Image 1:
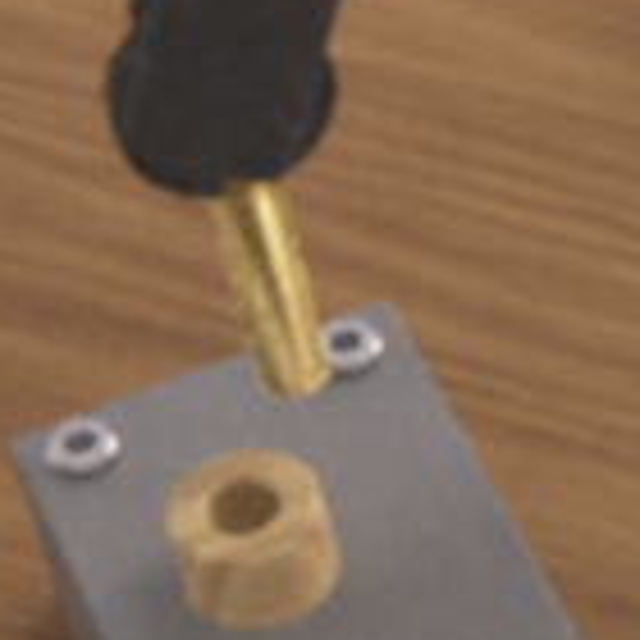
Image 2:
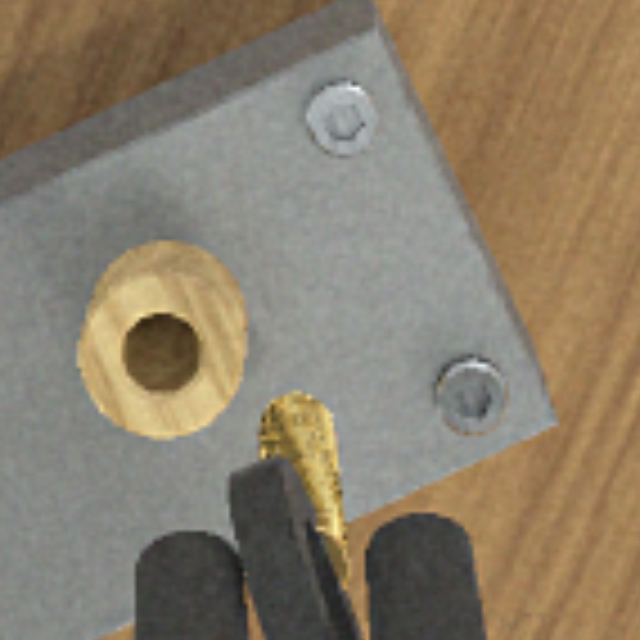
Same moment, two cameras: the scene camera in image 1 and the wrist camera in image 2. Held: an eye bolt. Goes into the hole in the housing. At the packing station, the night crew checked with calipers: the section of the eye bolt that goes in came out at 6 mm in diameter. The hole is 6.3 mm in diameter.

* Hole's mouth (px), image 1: (241,504)
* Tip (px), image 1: (293,376)
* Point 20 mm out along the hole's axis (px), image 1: (192,332)
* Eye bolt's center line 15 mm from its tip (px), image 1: (259,242)
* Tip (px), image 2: (295,429)
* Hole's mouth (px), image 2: (161,355)
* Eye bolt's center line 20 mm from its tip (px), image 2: (303,538)
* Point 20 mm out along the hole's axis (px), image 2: (143,451)
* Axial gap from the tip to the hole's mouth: 4 mm
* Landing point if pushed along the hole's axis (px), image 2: (295,410)
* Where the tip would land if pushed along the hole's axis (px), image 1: (302,409)
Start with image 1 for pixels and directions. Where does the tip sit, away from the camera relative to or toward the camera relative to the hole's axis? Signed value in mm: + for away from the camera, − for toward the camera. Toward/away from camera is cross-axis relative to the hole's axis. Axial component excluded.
9
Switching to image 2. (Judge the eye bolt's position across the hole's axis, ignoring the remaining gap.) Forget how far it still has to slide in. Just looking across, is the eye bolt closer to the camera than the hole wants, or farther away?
farther away
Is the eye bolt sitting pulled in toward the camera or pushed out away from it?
Pushed out away from the camera, 3 mm.
